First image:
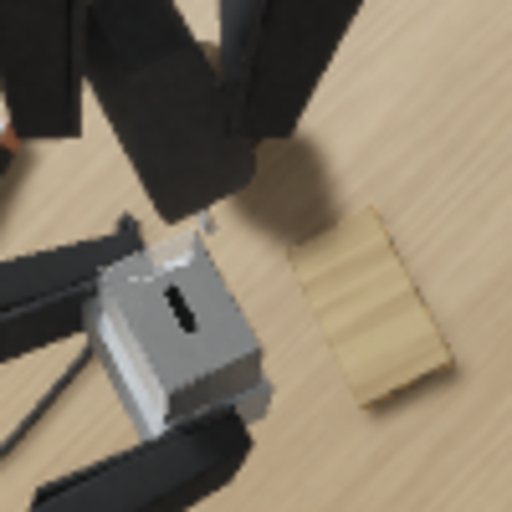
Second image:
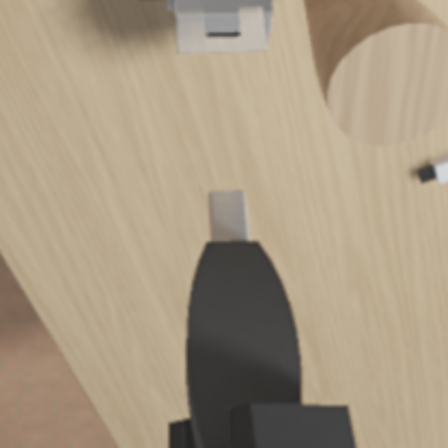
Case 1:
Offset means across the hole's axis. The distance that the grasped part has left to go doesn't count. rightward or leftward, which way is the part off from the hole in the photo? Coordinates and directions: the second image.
leftward

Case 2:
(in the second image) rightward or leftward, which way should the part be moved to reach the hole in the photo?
rightward

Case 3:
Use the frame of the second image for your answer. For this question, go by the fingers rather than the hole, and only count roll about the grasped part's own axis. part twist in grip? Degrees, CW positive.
-24.4°

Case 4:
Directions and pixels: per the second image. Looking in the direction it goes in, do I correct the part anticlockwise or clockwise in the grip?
clockwise

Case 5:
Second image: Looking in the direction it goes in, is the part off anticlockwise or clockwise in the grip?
anticlockwise

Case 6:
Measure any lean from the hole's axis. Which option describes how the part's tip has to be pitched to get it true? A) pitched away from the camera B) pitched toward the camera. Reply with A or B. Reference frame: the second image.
B
